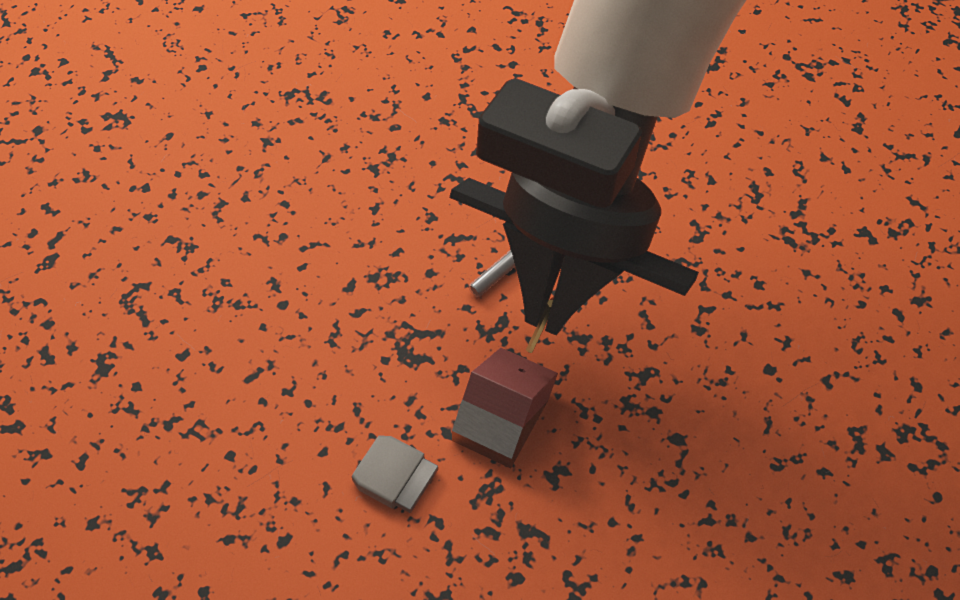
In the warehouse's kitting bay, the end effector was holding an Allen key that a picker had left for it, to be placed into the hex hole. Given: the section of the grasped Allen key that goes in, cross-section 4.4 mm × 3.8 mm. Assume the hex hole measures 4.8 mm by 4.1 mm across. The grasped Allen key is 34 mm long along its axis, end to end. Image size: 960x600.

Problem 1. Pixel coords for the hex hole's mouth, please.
(521, 370)
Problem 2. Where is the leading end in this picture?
(529, 351)
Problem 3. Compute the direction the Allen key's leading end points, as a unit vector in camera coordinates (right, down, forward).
[-0.38, 0.84, 0.38]
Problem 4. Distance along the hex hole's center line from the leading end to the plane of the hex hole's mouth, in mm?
12.0 mm
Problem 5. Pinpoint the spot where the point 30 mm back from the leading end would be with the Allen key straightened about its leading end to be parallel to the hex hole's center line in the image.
(545, 303)
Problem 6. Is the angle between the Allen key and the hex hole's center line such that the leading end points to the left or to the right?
Left
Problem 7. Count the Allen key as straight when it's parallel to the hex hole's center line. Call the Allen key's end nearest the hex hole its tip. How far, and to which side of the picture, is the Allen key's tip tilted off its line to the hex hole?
5.8° to the left
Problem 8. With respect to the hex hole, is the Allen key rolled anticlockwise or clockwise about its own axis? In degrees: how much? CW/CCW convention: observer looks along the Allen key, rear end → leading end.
Hard to tell from this view: somewhere between 37.0 degrees clockwise and 21.0 degrees anticlockwise. A closer look or another angle would help.
